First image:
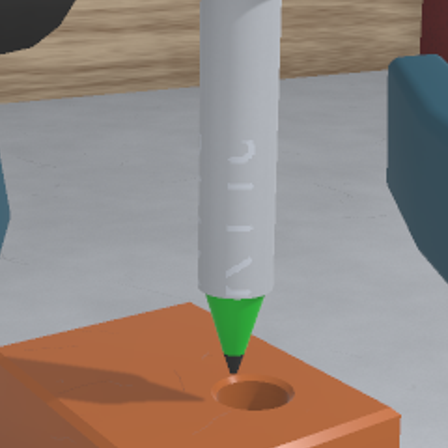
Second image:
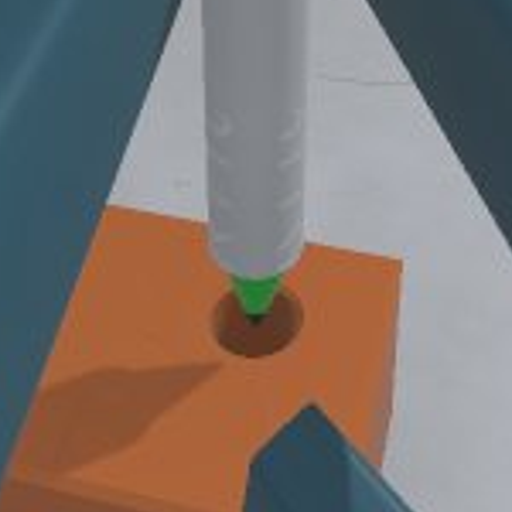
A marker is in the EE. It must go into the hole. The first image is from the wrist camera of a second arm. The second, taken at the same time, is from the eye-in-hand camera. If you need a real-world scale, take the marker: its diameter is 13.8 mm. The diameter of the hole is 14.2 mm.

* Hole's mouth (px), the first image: x=252, y=391
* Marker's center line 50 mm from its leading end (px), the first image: x=238, y=109
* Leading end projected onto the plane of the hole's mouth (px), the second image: x=256, y=351

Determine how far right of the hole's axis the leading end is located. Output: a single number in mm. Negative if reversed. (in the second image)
0.4
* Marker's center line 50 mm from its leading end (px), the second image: x=255, y=63
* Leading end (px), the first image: x=233, y=372
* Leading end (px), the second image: x=256, y=323
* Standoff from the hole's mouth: 6.4 mm
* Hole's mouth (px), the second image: x=253, y=316

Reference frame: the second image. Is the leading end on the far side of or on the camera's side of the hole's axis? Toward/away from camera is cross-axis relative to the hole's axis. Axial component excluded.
Camera's side

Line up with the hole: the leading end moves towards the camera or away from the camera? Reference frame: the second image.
Away
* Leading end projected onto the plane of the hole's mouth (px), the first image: x=233, y=403
